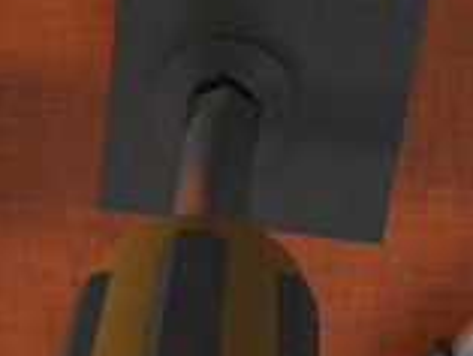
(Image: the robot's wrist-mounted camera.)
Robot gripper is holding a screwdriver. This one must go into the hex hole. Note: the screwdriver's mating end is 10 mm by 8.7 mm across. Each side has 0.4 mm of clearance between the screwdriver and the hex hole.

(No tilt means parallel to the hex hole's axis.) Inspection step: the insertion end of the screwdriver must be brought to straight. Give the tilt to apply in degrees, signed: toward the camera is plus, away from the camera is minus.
-3.1°
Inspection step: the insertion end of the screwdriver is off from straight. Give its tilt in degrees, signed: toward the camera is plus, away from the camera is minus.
3.1°
